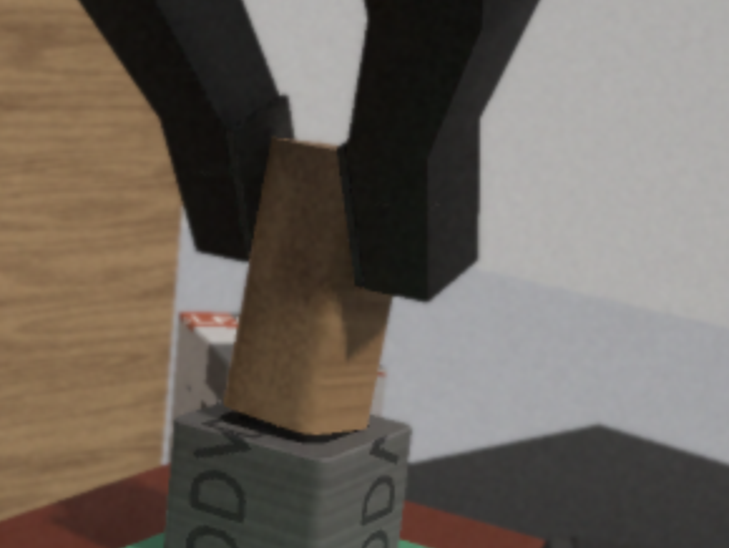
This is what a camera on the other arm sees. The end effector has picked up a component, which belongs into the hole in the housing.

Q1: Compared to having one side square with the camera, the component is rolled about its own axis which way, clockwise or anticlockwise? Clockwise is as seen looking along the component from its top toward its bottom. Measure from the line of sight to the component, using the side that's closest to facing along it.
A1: clockwise
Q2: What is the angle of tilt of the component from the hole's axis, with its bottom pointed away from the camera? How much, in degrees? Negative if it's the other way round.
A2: -3.7
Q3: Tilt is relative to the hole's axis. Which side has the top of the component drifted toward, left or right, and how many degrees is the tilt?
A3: Right, 5.0°
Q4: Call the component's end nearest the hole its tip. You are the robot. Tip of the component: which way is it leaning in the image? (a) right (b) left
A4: b
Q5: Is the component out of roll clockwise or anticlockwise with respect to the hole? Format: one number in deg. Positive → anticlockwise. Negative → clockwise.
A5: -5.3
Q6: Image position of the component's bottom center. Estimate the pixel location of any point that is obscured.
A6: (295, 415)
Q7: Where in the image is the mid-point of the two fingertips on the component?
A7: (330, 255)
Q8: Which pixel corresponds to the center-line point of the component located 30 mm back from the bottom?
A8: (338, 187)
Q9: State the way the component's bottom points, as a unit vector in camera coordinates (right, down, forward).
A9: [-0.16, 0.97, 0.19]
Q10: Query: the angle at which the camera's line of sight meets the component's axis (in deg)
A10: 78.2°
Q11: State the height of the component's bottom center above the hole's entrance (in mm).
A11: 1.1 mm
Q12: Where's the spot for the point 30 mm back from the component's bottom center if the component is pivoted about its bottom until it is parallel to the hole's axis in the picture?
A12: (317, 186)
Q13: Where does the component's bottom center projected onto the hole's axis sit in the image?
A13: (294, 413)
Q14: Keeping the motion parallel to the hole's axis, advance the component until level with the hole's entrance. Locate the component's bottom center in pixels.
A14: (294, 423)
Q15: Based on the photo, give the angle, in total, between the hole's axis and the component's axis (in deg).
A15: 6.2°
